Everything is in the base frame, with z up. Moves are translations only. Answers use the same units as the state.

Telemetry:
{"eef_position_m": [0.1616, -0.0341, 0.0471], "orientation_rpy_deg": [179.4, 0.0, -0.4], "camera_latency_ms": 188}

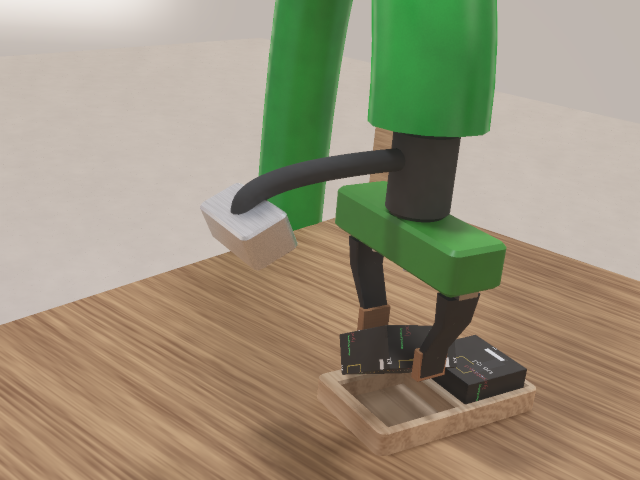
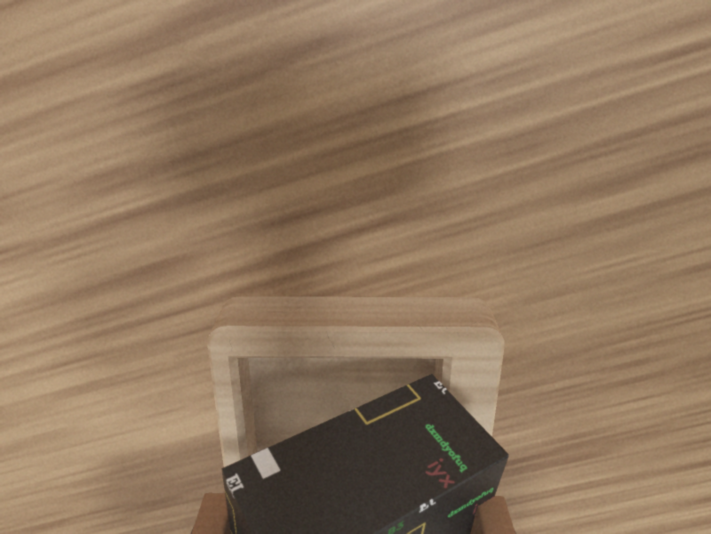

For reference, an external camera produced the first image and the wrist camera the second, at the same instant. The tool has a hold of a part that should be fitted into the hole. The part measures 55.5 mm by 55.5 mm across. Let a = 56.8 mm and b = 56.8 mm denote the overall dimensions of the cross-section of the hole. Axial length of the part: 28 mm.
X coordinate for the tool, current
0.1616 m
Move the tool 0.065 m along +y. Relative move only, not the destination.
[0.0000, 0.0650, 0.0000]
